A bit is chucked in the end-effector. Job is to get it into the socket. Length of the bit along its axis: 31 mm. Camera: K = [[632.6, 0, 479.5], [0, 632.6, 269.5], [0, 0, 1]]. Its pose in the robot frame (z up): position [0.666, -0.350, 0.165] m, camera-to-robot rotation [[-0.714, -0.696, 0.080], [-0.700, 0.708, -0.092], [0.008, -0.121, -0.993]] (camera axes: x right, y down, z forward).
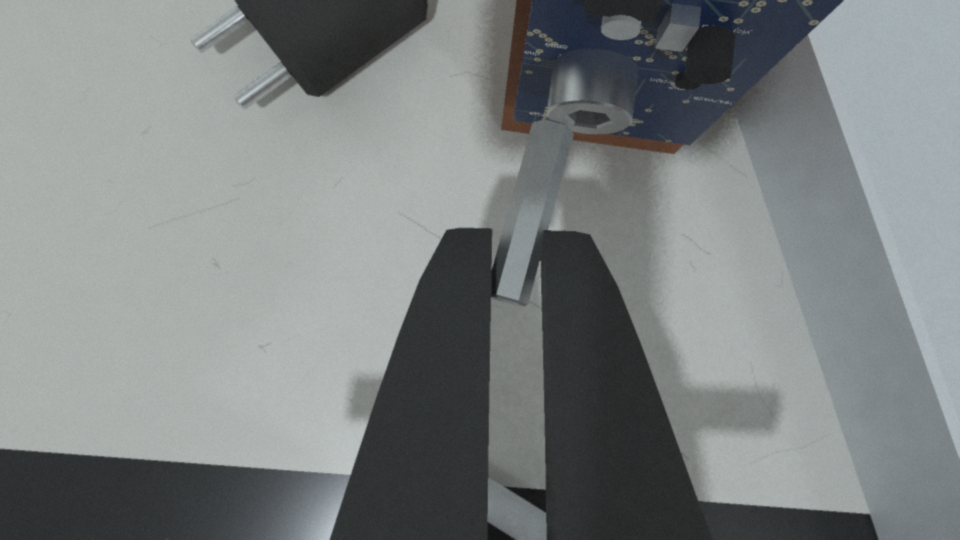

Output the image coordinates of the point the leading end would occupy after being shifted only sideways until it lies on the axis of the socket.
(585, 145)
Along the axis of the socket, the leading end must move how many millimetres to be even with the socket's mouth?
4.9 mm
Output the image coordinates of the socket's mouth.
(588, 119)
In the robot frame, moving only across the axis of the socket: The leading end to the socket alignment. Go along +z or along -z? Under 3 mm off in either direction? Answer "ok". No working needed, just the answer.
-z
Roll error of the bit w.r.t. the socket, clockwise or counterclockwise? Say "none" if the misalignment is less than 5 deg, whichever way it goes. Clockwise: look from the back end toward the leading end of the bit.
none
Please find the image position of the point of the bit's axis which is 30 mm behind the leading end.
(507, 296)
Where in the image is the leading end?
(553, 126)
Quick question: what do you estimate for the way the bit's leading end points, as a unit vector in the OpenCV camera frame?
[0.27, -0.96, 0.12]
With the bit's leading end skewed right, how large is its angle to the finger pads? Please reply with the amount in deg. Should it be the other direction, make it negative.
14
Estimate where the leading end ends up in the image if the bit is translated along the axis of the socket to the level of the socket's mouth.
(557, 99)
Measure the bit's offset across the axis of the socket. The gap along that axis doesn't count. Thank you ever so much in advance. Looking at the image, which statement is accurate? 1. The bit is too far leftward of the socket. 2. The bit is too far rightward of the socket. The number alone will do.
1
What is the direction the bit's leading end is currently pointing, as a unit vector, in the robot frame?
[0.48, -0.88, 0.00]
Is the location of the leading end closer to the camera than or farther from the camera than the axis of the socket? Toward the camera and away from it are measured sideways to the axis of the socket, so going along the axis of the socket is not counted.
closer
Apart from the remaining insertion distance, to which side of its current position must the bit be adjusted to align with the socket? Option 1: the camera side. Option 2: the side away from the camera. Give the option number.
2
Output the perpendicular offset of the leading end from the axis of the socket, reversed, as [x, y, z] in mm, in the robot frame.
[-5.4, -4.0, -7.2]
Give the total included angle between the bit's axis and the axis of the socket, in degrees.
7 deg
